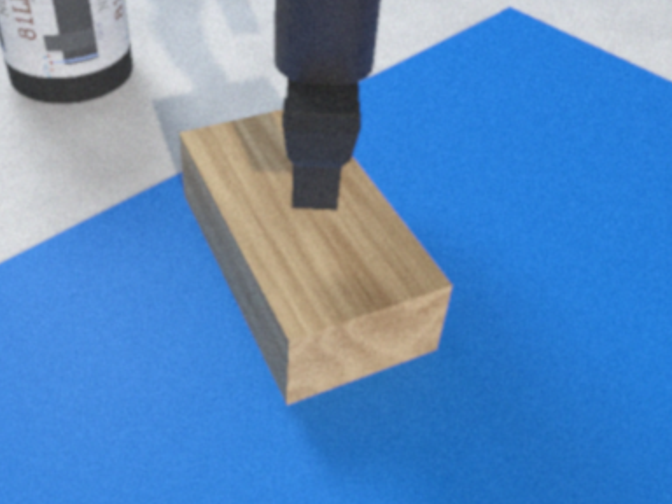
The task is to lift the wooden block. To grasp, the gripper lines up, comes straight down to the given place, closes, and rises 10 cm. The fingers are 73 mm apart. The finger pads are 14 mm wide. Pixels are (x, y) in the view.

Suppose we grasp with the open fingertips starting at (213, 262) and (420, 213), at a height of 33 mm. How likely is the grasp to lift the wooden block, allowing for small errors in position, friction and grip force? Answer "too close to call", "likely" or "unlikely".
too close to call
